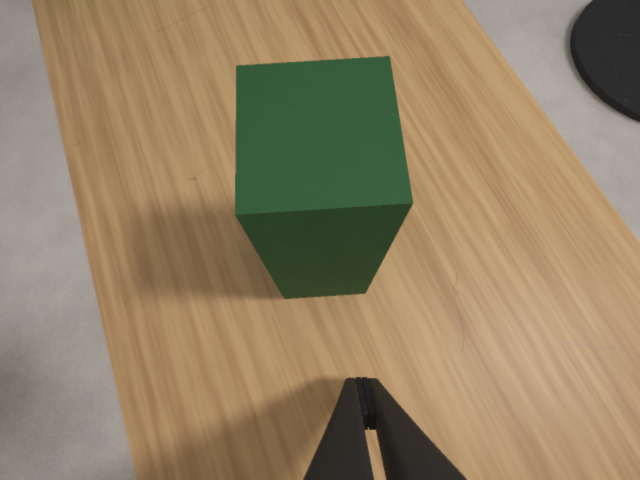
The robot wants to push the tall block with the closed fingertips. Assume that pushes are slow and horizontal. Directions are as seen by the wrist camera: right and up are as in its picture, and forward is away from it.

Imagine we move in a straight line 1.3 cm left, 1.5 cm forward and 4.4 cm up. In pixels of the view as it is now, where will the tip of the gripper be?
(322, 252)

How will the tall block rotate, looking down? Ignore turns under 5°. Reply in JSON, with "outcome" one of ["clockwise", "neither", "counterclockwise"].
{"outcome": "neither"}
